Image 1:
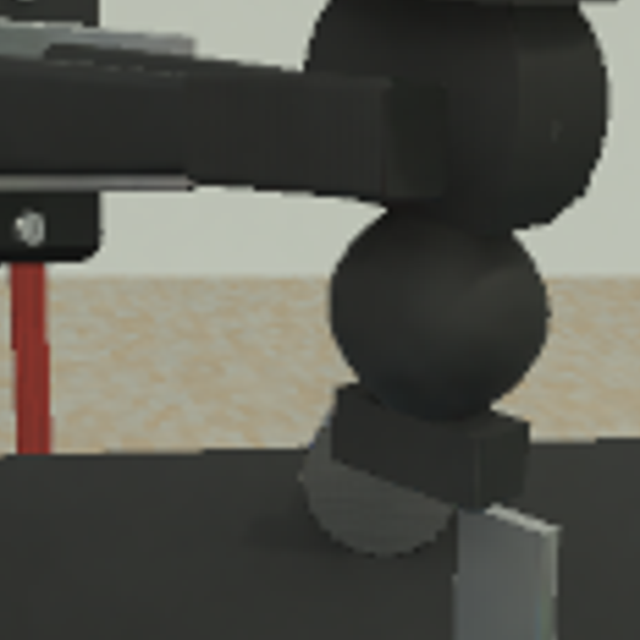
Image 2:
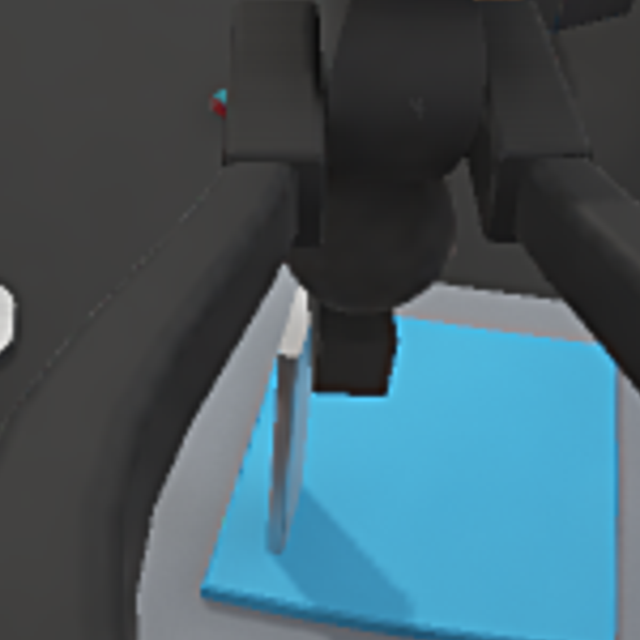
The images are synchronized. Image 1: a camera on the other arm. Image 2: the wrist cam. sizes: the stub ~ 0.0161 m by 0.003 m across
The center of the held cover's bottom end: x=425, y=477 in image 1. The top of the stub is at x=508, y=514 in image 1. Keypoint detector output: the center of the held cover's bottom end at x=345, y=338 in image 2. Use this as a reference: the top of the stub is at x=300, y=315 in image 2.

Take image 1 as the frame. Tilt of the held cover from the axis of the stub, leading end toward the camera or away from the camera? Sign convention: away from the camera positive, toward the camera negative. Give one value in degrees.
5.5

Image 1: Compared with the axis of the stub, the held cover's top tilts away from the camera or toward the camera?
Toward

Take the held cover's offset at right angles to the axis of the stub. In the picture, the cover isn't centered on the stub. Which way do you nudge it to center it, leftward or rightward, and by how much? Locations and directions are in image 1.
Rightward, 10 mm

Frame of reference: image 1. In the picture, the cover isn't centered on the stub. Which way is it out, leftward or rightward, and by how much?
Leftward, 10 mm

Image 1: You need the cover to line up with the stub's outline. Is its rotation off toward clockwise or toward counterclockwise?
It's off toward counterclockwise.

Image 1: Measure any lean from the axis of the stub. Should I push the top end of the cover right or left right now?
Left

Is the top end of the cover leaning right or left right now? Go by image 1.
Right
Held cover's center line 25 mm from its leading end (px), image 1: x=441, y=270
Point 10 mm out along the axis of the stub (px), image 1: x=512, y=432
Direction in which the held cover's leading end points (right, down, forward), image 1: [-0.09, 0.91, 0.41]
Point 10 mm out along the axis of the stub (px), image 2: x=304, y=262
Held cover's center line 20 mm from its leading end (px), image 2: x=364, y=215
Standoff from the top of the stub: 4 mm
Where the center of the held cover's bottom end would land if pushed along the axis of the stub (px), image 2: x=342, y=358
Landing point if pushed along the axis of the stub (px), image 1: x=424, y=509

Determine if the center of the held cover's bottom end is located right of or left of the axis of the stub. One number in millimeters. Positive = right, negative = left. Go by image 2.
6

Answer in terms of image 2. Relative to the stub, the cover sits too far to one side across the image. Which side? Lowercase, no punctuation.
right
